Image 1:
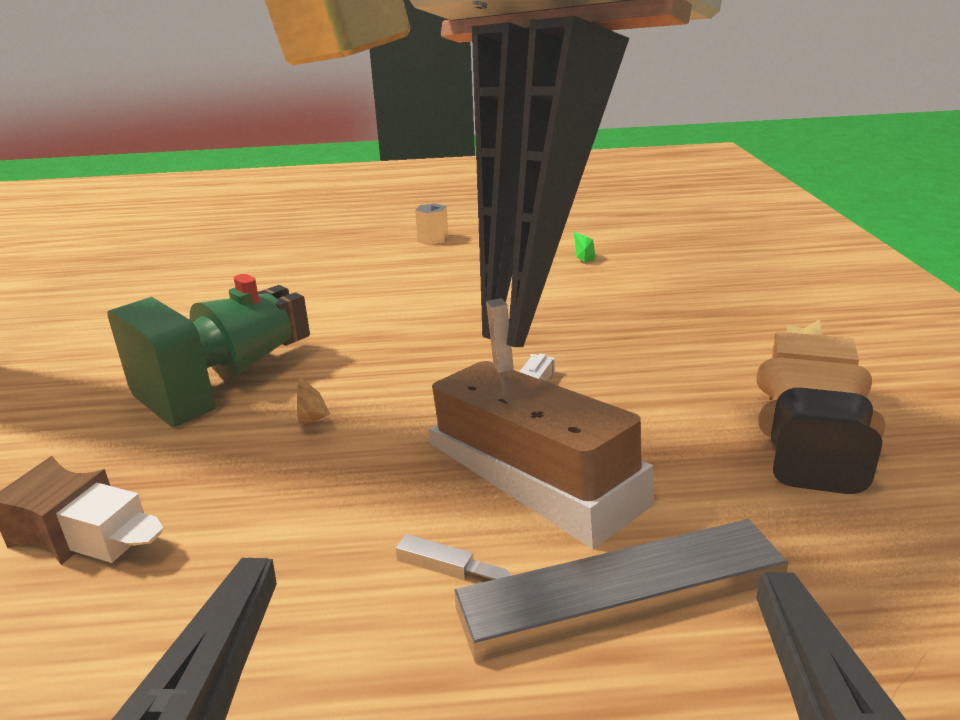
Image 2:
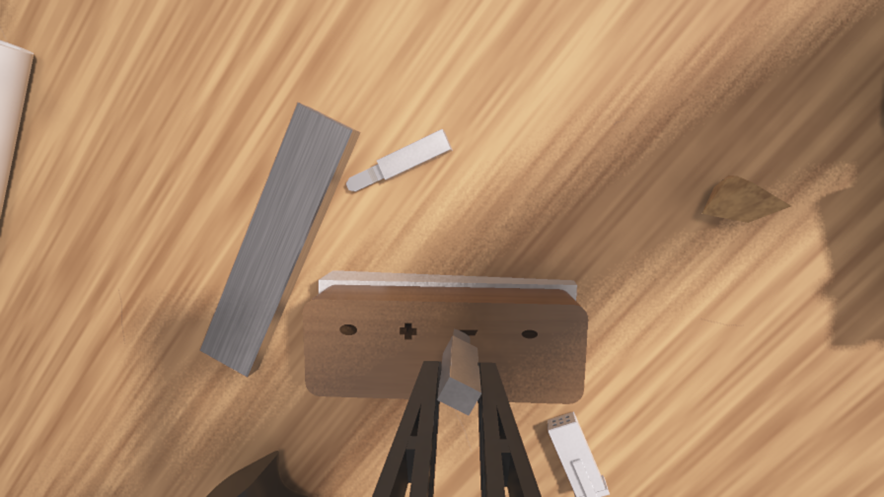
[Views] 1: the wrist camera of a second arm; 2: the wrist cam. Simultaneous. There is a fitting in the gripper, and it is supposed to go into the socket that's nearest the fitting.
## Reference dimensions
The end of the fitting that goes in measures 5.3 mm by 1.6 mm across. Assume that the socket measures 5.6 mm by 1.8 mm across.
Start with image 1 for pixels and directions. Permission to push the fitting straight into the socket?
Not yet. Roll the fitting 27° anticlockwise, as seen from its rear end. Shift the fitting 1.5 mm to the left and 1.8 mm further from the camera. Then slide it straight in.
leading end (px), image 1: (507, 402)
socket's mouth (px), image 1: (503, 400)
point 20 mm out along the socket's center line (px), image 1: (497, 352)
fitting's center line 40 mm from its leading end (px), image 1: (496, 303)
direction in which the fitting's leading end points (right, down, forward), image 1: [0.11, 0.91, 0.41]
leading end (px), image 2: (460, 332)
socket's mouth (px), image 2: (468, 332)
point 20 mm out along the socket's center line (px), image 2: (469, 358)
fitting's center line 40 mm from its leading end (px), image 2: (459, 396)
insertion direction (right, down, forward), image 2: [0.05, -0.14, 0.99]
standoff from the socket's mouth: 0.2 mm
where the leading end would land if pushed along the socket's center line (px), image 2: (460, 332)
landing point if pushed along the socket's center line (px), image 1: (507, 402)
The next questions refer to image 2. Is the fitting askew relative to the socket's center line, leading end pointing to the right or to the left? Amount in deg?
0°
